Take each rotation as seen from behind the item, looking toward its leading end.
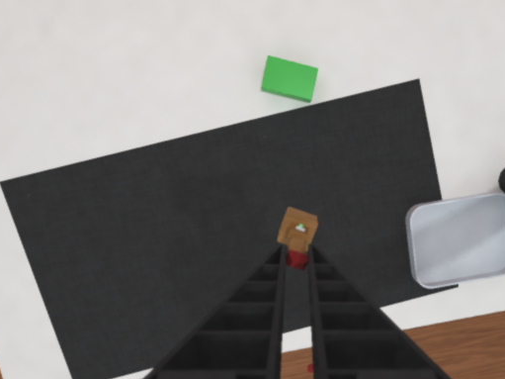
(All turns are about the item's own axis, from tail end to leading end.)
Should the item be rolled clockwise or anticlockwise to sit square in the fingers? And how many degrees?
20° anticlockwise

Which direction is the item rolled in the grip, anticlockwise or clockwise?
Clockwise
